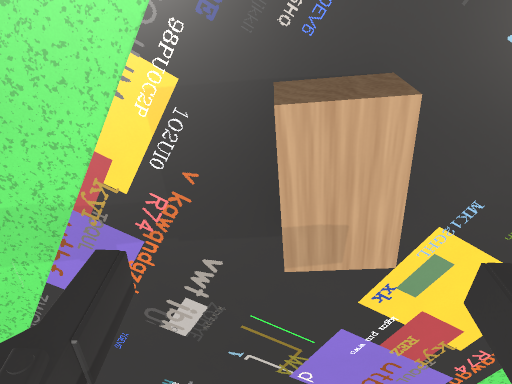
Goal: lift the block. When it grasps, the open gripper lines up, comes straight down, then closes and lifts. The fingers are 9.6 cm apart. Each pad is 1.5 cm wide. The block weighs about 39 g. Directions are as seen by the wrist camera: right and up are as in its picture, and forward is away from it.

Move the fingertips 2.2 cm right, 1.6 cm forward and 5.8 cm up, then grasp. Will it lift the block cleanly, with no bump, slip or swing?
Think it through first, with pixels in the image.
Open fingertips: (215, 85) and (509, 91)
Their height above the table: 0.4 cm
Way in: clear.
The fingers overlap it by 2.2 cm from their tips.
Width at the pads: 3.9 cm
Once gripped, the pads press on it head-on.
Weight: about 39 g
Center of mass: (336, 177), 2.9 cm horizontally from the middle of where it's gripped
The pads can hold that.
Answer: Yes.

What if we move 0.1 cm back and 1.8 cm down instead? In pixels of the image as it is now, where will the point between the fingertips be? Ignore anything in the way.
(299, 343)

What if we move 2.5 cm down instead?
(299, 364)

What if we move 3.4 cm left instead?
(180, 277)
